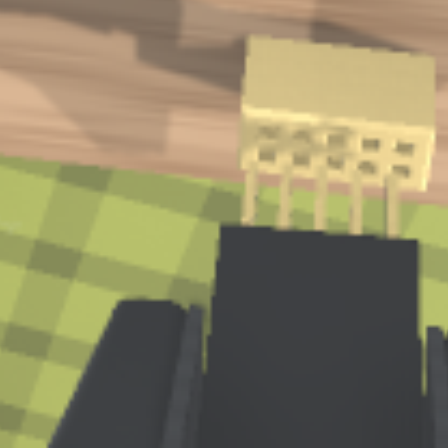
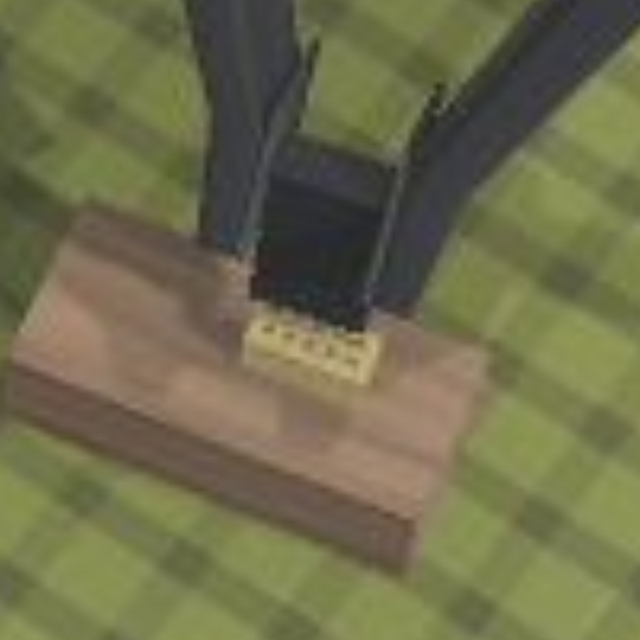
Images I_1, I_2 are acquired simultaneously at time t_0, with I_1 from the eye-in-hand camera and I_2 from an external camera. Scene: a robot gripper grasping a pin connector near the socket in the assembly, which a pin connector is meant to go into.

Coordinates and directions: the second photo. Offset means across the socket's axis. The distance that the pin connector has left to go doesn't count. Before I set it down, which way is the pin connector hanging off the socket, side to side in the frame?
Left
